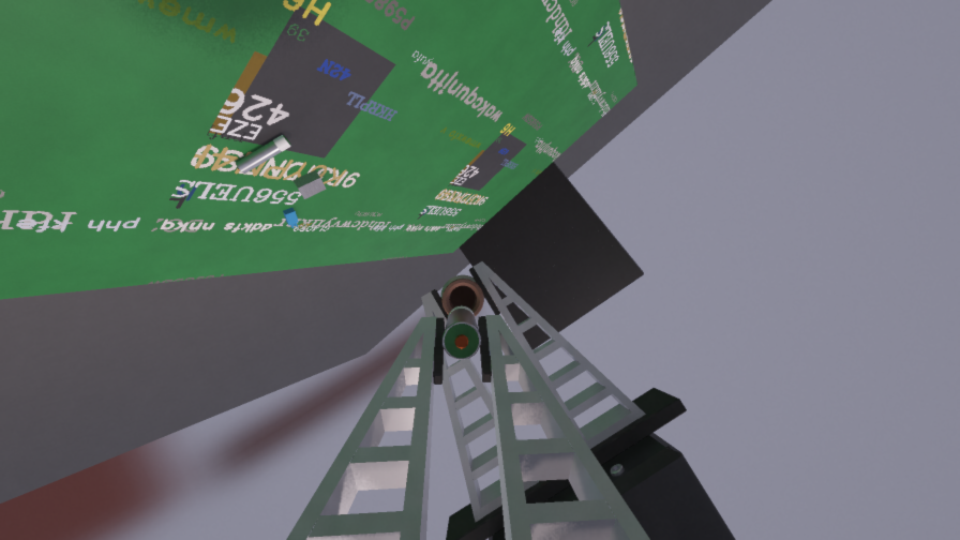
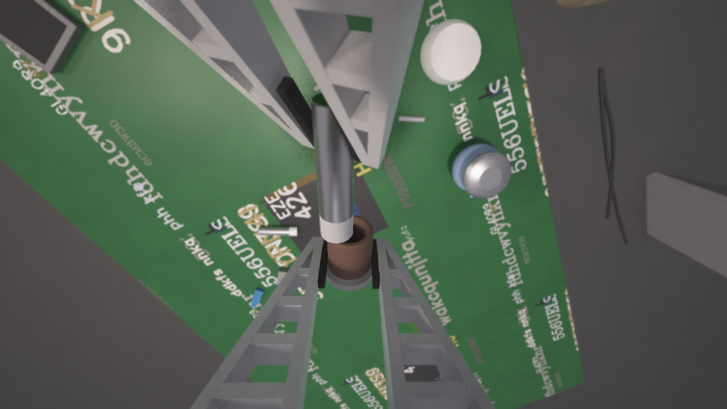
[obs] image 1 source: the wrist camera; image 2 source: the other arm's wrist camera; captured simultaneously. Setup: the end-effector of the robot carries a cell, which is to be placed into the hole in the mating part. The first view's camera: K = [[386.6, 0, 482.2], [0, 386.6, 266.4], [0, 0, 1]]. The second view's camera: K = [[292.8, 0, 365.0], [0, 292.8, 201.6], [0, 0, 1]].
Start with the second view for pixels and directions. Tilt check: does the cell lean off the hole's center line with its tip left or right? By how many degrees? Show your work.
Tip at x=337, y=232
30 mm back along its center line: x=334, y=151
If it were straight, that would be at x=335, y=150
The difference has a component of 1.2 px left
At about 3.79 px/mm, that's 1.2 / 3.79 = 0.3 mm
Its back end leans asin(0.3 / 30) = 1° that way, so its tip points right
Final answer: Right, 1°

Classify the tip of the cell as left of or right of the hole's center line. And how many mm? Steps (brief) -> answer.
Tip at x=337, y=232, hole at x=350, y=229
Gap along the axis ≈ 4.2 mm
Pushed straight in, it lands at x=337, y=241
Its miss has a component of 13.2 px left
Scale that way ≈ 2.9 px/mm
Offset = 13.2 / 2.9 = 4.6 mm
Final answer: Left, 4.6 mm

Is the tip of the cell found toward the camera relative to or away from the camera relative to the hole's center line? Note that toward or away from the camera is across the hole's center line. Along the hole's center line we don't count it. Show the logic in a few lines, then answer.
Tip at x=337, y=232, hole at x=350, y=229
Gap along the axis ≈ 4.2 mm
Pushed straight in, it lands at x=337, y=241
Its miss has a component of 12.1 px toward the camera
Scale that way ≈ 2.04 px/mm
Offset = 12.1 / 2.04 = 5.9 mm
Final answer: Toward
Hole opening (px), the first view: x=463, y=299
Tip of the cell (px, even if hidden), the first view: x=461, y=319
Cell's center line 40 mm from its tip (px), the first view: x=461, y=338
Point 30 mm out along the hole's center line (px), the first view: x=463, y=305
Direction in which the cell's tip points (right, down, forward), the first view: [-0.06, 0.00, 1.00]
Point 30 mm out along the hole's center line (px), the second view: x=352, y=153
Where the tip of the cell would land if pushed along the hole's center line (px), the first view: x=461, y=318

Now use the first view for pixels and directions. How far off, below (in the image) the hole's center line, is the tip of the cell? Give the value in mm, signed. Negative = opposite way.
7.4

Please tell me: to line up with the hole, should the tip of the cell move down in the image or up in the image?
Up
